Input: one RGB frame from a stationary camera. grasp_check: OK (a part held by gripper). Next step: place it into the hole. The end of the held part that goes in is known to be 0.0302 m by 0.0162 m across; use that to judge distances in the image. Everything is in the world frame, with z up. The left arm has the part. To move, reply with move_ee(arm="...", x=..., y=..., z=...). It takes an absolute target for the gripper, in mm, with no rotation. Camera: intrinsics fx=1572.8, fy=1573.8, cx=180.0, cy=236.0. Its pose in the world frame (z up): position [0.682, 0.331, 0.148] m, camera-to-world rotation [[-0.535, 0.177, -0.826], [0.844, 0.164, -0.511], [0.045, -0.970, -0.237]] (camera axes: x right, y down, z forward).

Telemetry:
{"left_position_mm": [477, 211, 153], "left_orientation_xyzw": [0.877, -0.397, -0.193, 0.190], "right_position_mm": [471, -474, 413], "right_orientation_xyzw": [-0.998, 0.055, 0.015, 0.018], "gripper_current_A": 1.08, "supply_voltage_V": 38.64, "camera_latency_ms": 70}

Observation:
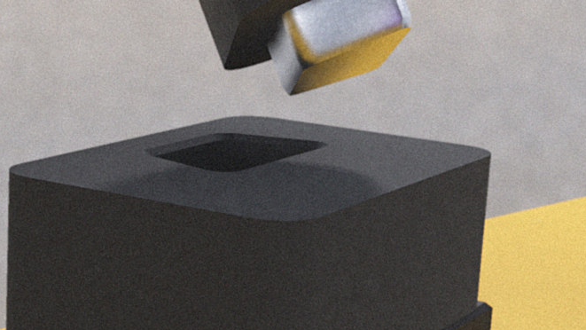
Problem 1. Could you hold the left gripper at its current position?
move_ee(arm="left", x=477, y=211, z=153)
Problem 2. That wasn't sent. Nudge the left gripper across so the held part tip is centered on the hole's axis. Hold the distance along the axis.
move_ee(arm="left", x=476, y=192, z=153)
